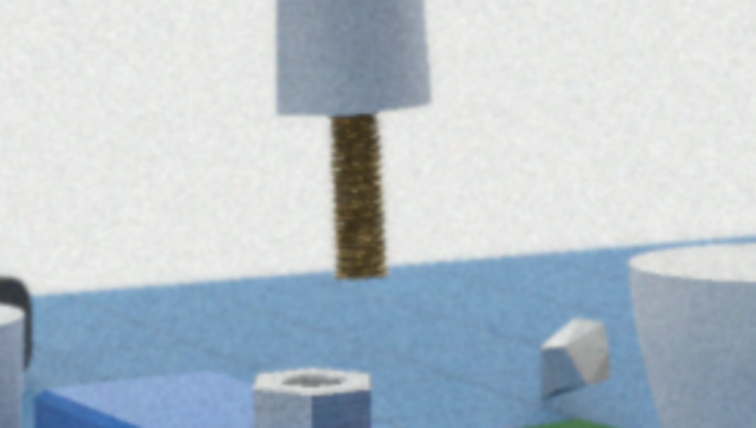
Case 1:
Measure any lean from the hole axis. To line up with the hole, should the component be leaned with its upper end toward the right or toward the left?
Its upper end should be leaned toward the right.

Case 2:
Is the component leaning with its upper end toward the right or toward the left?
Its upper end is leaning toward the left.

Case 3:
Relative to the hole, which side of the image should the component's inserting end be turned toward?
Left

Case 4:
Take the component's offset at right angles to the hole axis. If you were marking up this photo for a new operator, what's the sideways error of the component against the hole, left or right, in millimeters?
Right, 7 mm

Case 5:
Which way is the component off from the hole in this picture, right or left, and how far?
Right, 7 mm
